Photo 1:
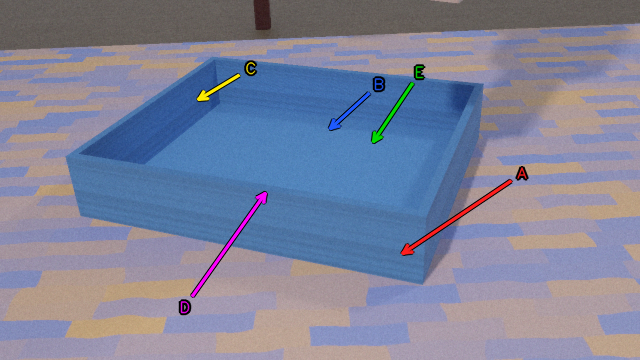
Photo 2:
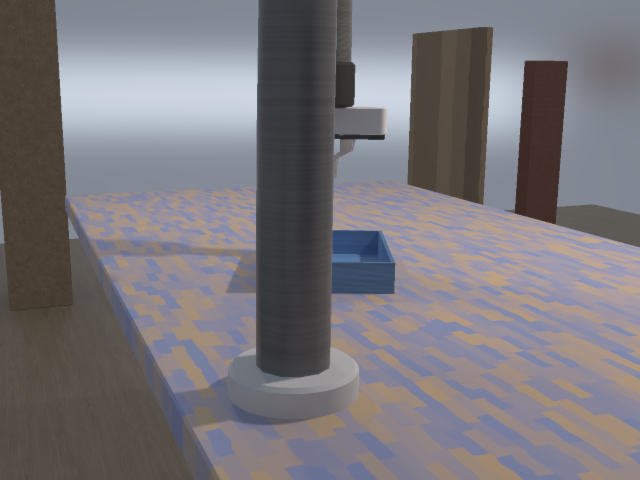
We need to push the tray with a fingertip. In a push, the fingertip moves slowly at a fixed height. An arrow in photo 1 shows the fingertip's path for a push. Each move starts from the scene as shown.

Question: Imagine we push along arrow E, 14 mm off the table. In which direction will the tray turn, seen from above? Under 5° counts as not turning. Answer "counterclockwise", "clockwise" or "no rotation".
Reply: clockwise

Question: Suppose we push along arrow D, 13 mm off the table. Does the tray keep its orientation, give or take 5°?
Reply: Yes.

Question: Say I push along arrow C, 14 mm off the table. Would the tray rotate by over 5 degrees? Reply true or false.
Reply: true
